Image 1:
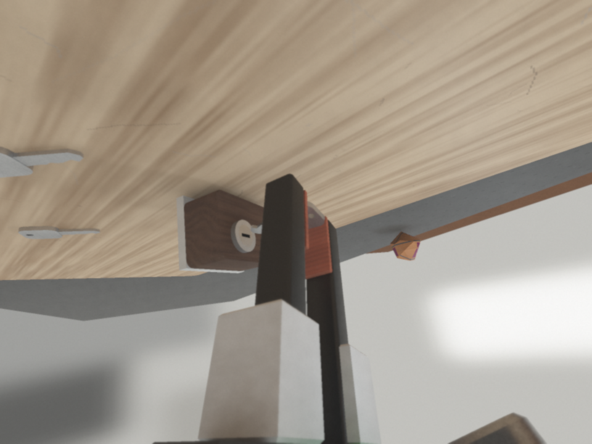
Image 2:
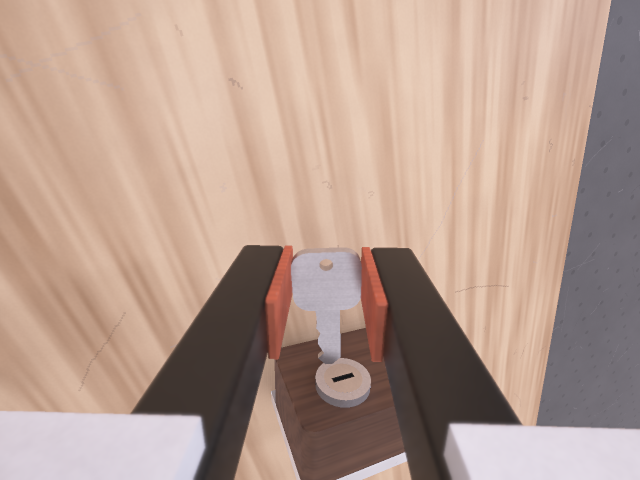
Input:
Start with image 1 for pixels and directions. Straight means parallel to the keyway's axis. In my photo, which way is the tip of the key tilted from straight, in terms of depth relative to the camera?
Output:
Away from the camera

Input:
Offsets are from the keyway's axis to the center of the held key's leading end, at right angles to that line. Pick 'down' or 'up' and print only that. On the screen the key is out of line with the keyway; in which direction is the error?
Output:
up

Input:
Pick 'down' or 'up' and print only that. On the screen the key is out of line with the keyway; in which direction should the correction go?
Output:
down

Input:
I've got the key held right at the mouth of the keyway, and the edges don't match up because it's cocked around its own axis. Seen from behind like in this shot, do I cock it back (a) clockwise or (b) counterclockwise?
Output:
b

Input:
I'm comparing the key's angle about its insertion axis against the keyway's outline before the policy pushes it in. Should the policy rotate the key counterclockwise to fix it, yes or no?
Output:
Yes.

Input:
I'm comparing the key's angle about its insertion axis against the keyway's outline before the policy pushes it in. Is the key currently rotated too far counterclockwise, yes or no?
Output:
No.

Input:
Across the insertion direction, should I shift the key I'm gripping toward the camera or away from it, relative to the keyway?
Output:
I should shift it away from the camera.

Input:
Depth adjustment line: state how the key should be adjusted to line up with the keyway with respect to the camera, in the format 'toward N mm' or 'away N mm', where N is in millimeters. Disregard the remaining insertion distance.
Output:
away 5.8 mm
